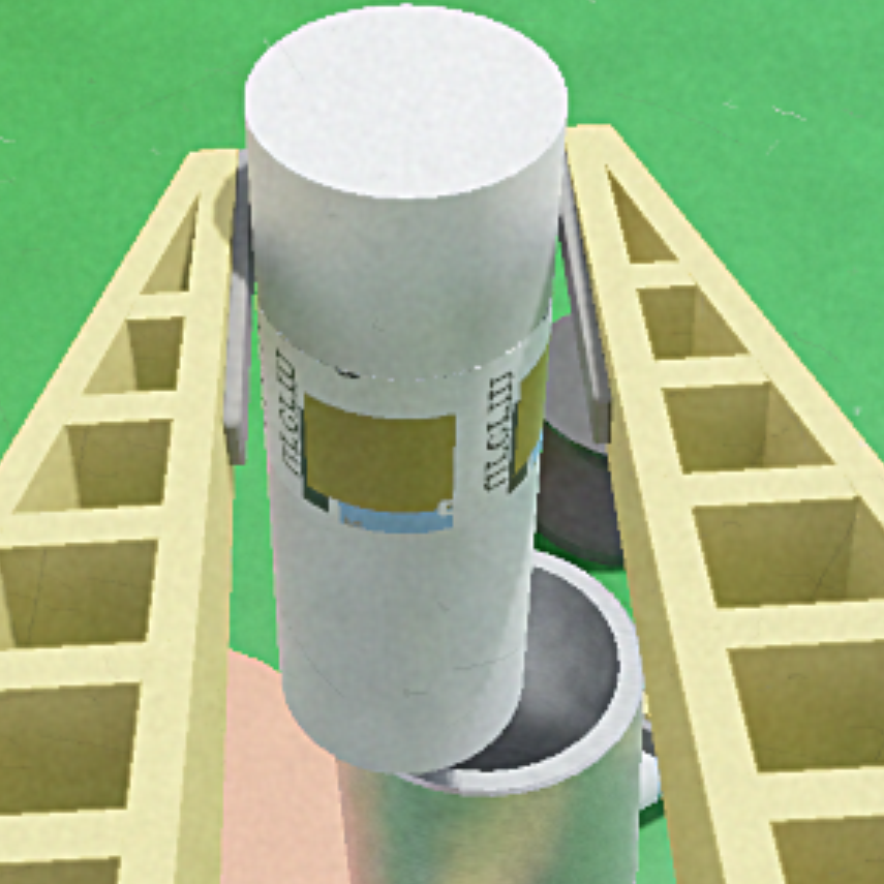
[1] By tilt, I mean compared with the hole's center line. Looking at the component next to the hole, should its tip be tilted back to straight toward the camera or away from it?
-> Its tip should be tilted back toward the camera.
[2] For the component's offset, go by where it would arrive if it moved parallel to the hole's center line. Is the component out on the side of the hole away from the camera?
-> No
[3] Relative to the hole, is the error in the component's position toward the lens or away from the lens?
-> Toward the lens
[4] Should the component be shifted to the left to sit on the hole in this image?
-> No
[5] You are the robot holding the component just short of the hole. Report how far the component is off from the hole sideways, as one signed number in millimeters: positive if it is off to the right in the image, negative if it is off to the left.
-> -8.6 mm
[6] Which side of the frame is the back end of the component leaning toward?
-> Right
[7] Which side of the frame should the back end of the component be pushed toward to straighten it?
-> Left
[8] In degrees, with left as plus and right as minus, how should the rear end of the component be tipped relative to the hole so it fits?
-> +3°
